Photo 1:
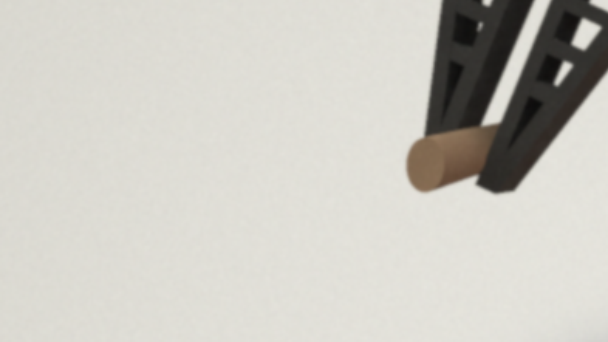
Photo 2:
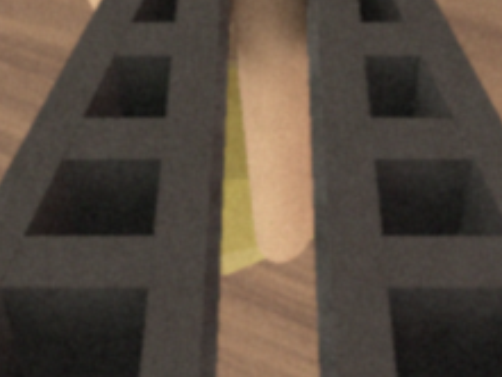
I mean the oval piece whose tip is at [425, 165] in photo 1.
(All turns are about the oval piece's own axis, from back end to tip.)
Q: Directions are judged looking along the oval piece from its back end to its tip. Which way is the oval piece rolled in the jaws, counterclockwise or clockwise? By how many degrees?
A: Clockwise, 18°
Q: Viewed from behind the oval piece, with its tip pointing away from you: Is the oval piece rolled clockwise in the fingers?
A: Yes
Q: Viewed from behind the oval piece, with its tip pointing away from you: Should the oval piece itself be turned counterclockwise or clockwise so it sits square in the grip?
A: Counterclockwise
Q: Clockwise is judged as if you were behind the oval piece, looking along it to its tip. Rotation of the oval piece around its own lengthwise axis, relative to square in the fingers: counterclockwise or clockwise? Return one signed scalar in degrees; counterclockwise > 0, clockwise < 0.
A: -18
